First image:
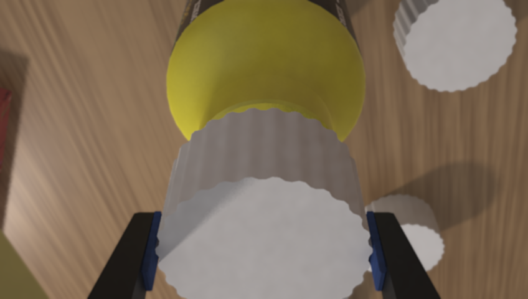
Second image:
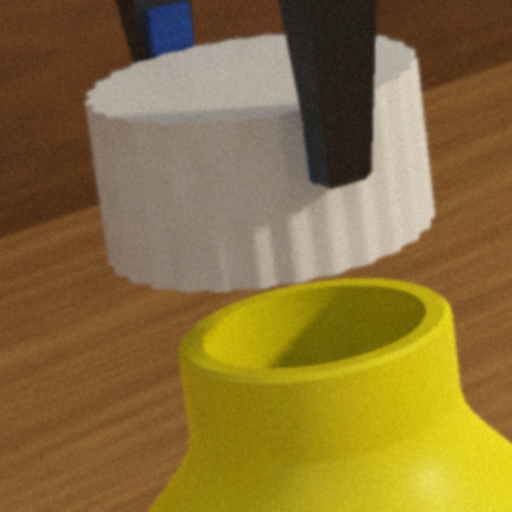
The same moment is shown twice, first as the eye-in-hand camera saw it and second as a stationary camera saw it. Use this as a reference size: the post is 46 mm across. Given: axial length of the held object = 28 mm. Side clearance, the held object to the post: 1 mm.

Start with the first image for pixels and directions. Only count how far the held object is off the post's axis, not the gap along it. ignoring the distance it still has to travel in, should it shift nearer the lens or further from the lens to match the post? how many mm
further from the lens, 5.6 mm
